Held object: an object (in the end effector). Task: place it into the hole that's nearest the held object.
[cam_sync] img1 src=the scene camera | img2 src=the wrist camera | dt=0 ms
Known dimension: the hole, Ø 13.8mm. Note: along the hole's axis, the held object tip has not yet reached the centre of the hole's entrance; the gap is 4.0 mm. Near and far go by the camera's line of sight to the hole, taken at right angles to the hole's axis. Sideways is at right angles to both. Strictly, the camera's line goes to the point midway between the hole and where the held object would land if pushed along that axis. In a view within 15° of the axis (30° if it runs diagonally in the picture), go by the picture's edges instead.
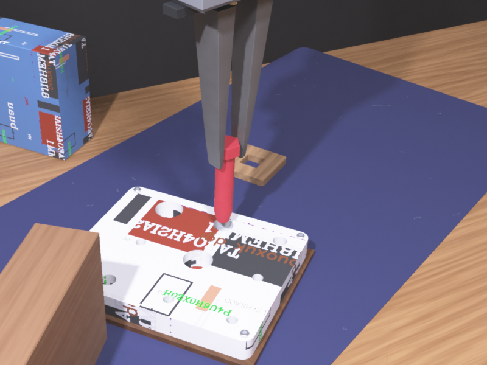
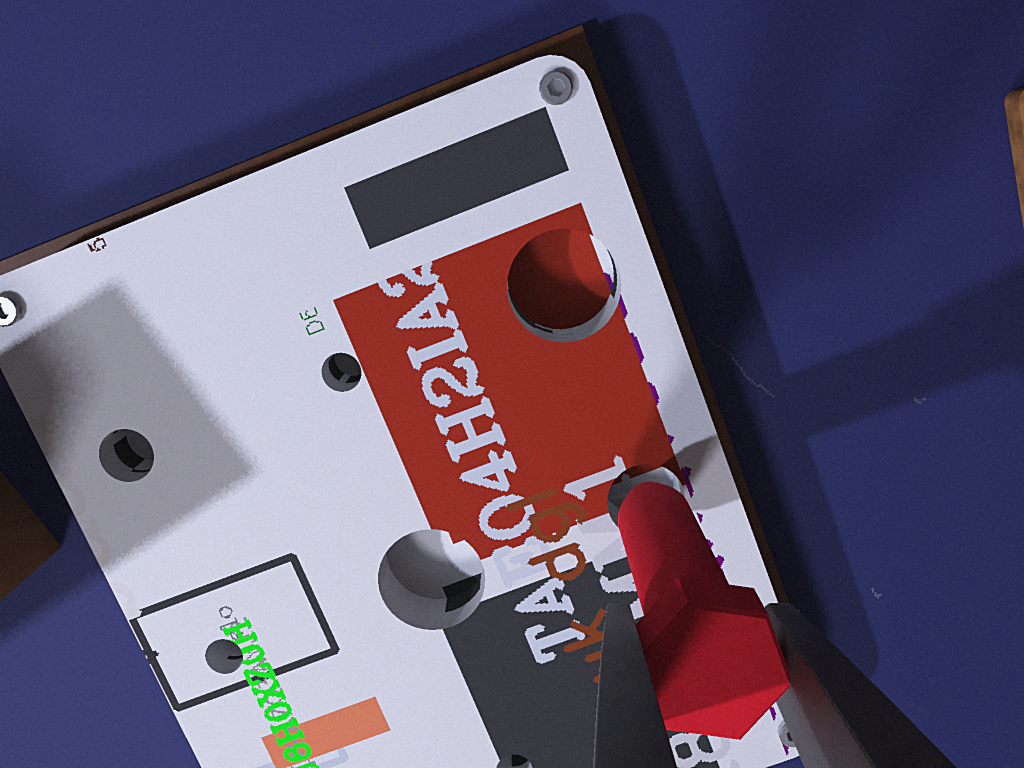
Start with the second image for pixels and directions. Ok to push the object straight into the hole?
No. Shift the object 0.7 mm further from the camera. Then push it straight in.
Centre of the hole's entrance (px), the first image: [223, 224]
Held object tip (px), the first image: [222, 219]
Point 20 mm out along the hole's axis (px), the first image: [224, 200]
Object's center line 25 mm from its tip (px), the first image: [224, 188]
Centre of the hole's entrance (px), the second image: [646, 501]
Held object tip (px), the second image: [649, 504]
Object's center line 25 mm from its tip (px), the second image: [670, 558]
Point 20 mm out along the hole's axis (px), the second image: [661, 541]
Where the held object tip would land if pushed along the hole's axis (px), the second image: [646, 497]
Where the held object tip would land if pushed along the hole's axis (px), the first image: [222, 224]
